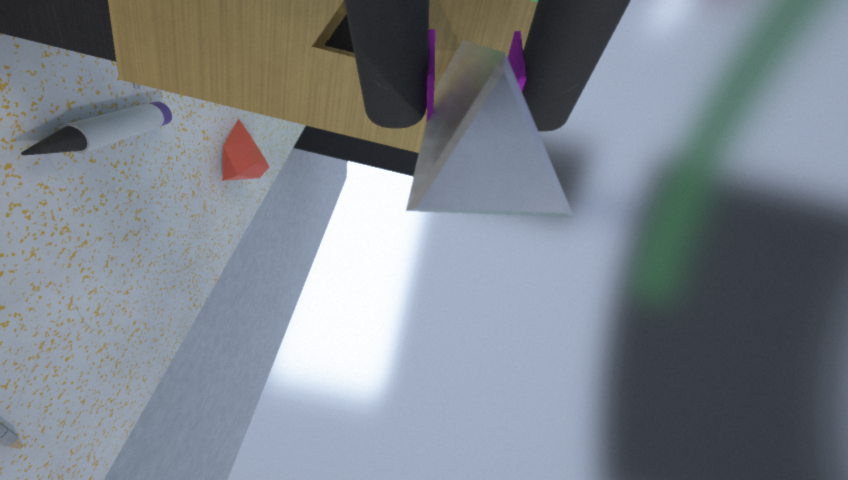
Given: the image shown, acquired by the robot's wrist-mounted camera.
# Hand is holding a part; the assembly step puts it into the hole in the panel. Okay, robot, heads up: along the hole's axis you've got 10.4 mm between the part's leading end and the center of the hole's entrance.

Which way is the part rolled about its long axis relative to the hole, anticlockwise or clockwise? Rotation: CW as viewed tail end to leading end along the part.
anticlockwise
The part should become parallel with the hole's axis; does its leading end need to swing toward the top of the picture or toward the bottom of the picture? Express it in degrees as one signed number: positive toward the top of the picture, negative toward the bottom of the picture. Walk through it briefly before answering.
Leading end at (461, 74)
50 mm back along its center line: (468, 96)
If it were straight, that would be at (468, 96)
The difference has a component of 0.0 px toward the bottom of the picture
At about 5.1 px/mm, that's 0.0 / 5.1 = 0.0 mm
Its tail end leans asin(0.0 / 50) = 0° that way
Answer: 0
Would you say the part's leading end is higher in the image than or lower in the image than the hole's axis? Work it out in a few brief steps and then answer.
Leading end at (461, 74), hole at (344, 34)
Gap along the axis ≈ 10.4 mm
Pushed straight in, it lands at (460, 71)
Its miss has a component of 36.7 px toward the bottom of the picture
Scale that way ≈ 3.26 px/mm
Offset = 36.7 / 3.26 = 11.3 mm
Answer: lower
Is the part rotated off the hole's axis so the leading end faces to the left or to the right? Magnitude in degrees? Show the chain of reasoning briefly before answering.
Leading end at (461, 74)
50 mm back along its center line: (468, 96)
If it were straight, that would be at (468, 96)
The difference has a component of 0.0 px to the left
At about 4.84 px/mm, that's 0.0 / 4.84 = 0.0 mm
Its tail end leans asin(0.0 / 50) = 0° that way
Answer: 0°
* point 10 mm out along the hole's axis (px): (336, 34)
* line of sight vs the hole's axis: 13°
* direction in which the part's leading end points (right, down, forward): [0.05, -0.47, 0.88]
